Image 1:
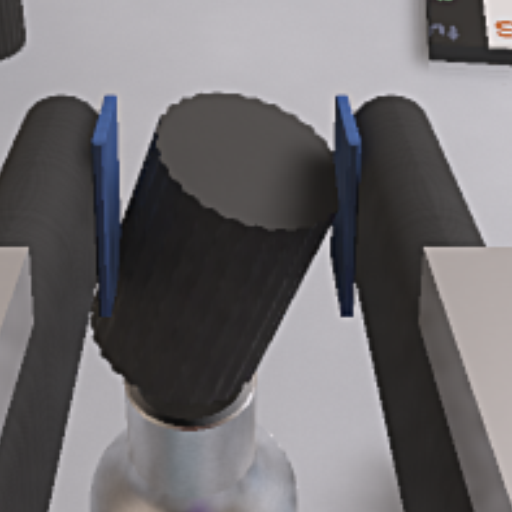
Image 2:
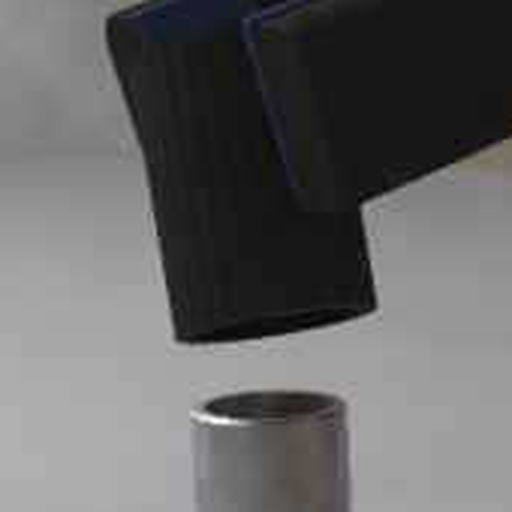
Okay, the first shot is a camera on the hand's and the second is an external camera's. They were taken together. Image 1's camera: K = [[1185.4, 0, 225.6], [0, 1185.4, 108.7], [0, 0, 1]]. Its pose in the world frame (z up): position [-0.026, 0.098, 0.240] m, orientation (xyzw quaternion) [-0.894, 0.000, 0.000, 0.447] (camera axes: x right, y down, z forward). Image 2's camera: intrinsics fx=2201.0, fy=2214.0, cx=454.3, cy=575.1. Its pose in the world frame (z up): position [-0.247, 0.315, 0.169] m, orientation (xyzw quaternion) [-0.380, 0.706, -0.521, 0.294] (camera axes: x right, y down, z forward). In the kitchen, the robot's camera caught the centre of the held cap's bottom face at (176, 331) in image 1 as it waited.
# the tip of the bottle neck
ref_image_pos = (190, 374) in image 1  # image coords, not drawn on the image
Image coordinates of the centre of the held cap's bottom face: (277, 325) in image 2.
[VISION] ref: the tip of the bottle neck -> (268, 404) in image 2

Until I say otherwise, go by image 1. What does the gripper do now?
Tilt the held cap's top 18 deg left, pivoting on its lower end. Shift the held cap 1.7 mm right and 0.5 mm to the far side. Then guide it straight on.
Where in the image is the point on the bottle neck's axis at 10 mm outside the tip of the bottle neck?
(189, 322)
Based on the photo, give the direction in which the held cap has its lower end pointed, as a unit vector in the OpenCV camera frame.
[-0.31, 0.75, 0.58]
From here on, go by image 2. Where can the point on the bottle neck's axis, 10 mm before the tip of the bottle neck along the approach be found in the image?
(264, 316)
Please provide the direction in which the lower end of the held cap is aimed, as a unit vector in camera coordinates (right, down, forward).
[0.17, 0.99, 0.01]
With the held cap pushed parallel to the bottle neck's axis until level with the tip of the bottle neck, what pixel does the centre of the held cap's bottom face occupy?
(280, 406)
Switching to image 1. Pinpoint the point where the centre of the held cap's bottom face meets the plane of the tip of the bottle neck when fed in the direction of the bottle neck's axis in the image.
(177, 378)
